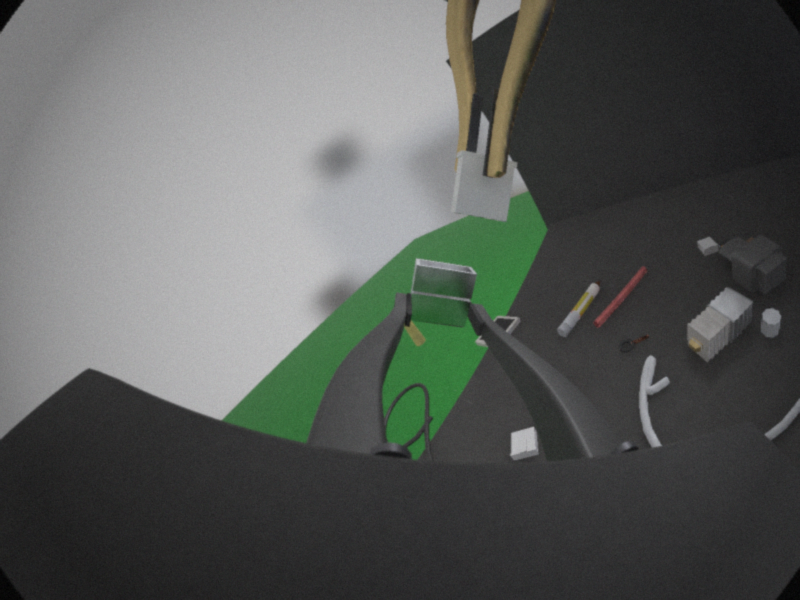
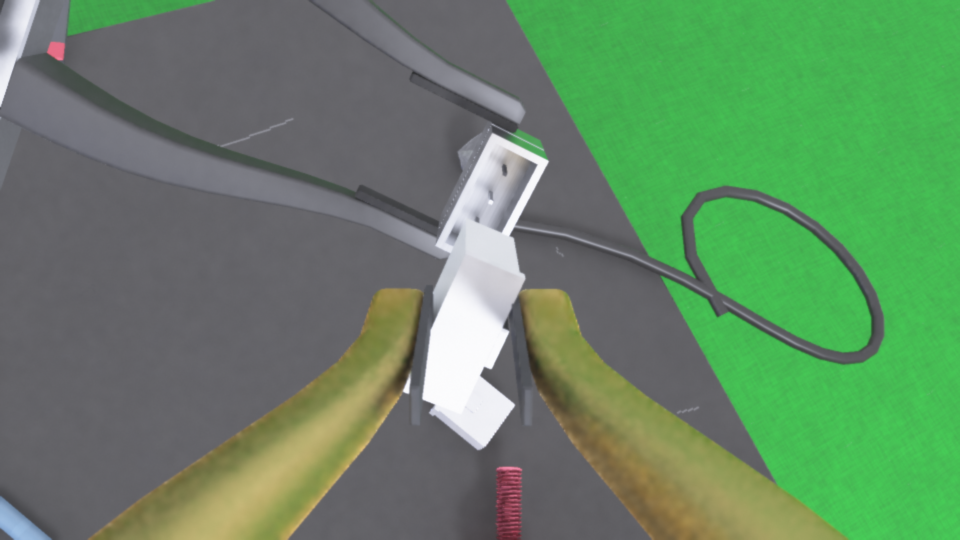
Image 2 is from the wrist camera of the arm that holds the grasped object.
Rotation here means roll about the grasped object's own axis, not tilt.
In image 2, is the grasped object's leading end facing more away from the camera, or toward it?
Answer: away
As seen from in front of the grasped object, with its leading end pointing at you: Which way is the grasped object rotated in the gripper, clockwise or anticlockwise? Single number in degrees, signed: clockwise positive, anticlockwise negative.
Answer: -23
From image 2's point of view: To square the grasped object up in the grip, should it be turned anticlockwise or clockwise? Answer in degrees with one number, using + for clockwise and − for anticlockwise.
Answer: -23
